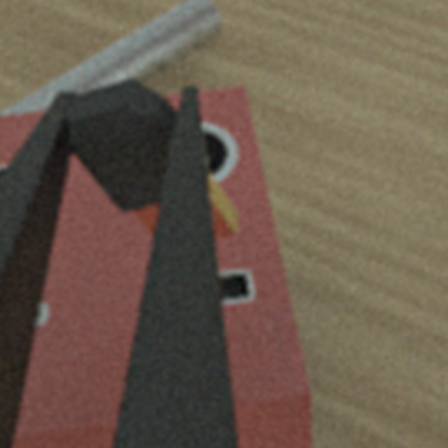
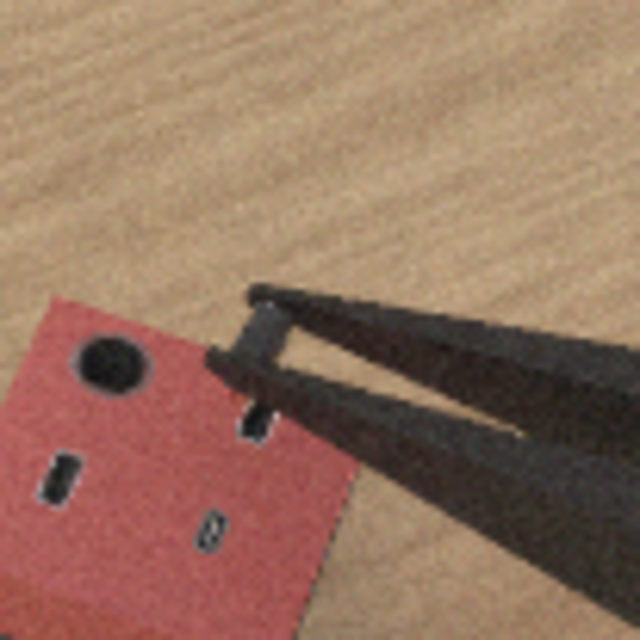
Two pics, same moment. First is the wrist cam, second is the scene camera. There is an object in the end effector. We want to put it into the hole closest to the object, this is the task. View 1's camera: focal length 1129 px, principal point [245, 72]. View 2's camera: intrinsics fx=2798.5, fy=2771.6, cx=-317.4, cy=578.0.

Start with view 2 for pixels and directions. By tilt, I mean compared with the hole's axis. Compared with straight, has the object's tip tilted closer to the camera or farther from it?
Farther from the camera.

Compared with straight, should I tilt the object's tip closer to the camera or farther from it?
Closer to the camera.

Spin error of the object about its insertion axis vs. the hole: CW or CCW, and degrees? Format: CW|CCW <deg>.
CW 9

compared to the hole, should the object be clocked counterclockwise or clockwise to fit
counterclockwise

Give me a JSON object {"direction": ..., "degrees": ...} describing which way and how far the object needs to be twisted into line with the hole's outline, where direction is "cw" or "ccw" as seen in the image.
{"direction": "ccw", "degrees": 9}

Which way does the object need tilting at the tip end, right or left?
Left

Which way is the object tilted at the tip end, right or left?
Right

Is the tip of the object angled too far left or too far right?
Too far right

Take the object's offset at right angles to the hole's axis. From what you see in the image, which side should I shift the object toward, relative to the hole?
The right

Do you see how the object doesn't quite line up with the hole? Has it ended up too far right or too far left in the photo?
It's ended up too far left.
